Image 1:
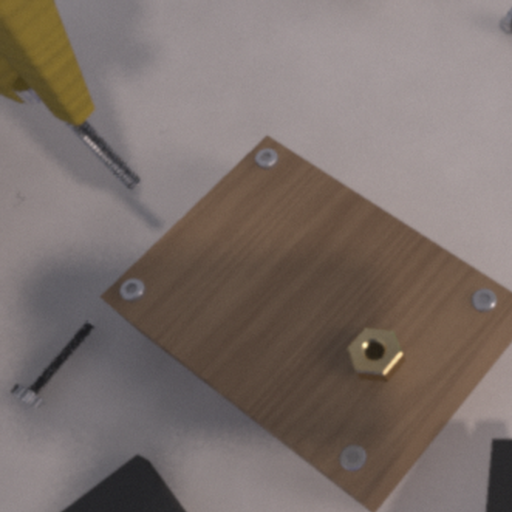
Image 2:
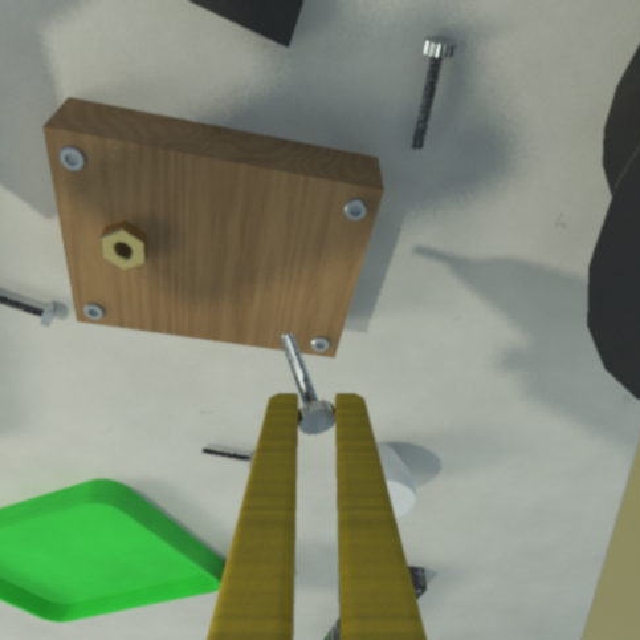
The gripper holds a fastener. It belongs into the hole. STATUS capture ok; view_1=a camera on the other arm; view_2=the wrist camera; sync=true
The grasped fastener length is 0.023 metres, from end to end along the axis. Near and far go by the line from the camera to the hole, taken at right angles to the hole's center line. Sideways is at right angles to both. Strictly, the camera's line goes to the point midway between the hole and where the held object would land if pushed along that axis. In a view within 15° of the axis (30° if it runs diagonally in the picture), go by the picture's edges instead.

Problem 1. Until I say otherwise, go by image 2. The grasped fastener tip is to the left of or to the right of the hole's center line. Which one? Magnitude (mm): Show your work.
Tip at (287, 338), hole at (122, 251)
Gap along the axis ≈ 32.0 mm
Pushed straight in, it lands at (292, 251)
Its miss has a component of 165.0 px to the right
Scale that way ≈ 4.22 px/mm
Offset = 165.0 / 4.22 = 39.1 mm
Answer: Right, 39.1 mm
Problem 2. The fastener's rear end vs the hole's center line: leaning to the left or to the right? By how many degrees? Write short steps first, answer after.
Tip at (287, 338)
20 mm back along its center line: (314, 411)
If it were straight, that would be at (283, 411)
The difference has a component of 29.8 px to the right
At about 5.38 px/mm, that's 29.8 / 5.38 = 5.5 mm
Its rear end leans asin(5.5 / 20) = 16° that way, so its tip points to the left
Answer: Right, 16°
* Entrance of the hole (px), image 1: (374, 349)
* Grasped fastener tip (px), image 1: (134, 183)
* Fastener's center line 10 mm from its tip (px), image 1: (93, 140)
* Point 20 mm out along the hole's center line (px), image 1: (353, 305)
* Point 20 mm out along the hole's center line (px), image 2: (100, 301)
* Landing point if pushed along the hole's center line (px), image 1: (207, 274)
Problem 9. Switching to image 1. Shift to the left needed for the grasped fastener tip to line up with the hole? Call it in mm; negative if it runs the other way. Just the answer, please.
-20.2
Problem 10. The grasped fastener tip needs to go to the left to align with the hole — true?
No
